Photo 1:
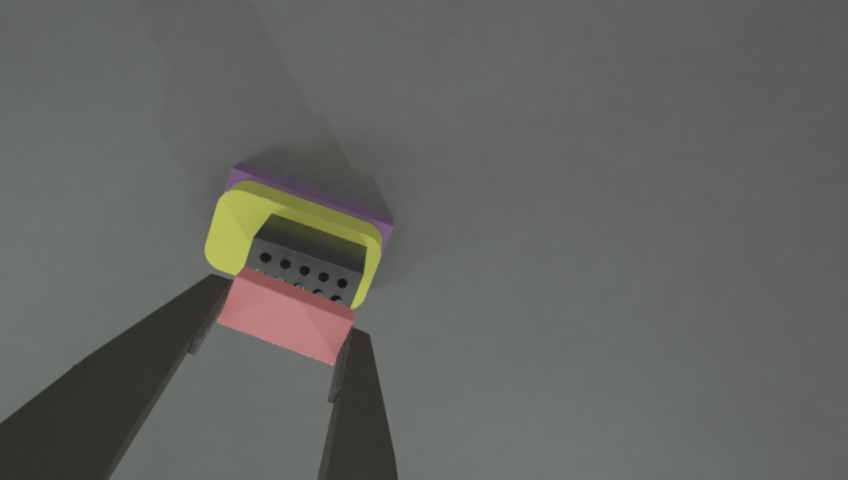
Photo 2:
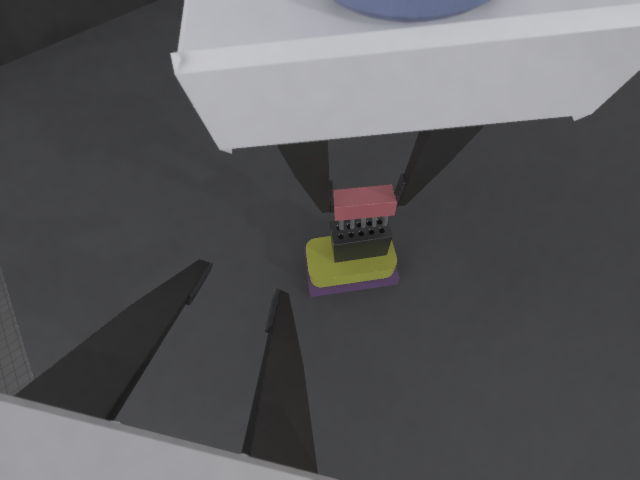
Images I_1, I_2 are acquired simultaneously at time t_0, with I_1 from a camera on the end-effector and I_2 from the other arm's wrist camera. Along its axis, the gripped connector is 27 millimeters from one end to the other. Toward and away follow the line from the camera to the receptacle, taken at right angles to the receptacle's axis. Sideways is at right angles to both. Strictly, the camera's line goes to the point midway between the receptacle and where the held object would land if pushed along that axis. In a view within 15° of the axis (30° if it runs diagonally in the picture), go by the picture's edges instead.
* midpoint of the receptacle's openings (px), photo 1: (301, 279)
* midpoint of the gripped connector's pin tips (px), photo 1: (295, 297)
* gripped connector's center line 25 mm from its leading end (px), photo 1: (286, 319)
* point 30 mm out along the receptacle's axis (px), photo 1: (287, 314)
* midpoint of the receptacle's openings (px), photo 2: (360, 228)
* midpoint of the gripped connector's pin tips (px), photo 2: (362, 222)
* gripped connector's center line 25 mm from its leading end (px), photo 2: (363, 198)
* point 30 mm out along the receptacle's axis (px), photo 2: (362, 206)
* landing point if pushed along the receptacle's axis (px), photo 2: (361, 230)
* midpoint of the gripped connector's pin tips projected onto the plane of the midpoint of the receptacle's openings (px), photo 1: (301, 284)

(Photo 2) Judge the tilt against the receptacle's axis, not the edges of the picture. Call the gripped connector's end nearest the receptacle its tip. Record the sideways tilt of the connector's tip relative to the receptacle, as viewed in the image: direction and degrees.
Right, 2.2°

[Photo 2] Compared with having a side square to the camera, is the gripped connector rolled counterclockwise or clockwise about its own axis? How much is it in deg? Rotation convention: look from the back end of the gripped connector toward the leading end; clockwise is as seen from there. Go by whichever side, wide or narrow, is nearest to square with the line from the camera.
counterclockwise, 10.1°

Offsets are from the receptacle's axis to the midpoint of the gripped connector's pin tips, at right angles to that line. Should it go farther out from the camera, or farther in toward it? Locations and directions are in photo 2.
Farther out from the camera, 1.6 mm.

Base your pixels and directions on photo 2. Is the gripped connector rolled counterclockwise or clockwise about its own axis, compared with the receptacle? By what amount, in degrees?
clockwise, 3.8°

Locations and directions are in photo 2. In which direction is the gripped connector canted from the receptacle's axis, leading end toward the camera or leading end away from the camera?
toward

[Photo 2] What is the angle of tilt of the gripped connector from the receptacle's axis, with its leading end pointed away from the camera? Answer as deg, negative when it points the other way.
-8.8

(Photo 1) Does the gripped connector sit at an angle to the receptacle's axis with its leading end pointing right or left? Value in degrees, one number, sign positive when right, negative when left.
-0.1

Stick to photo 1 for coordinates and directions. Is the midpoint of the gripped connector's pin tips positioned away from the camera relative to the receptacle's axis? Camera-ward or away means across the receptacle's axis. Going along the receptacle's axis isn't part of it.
yes
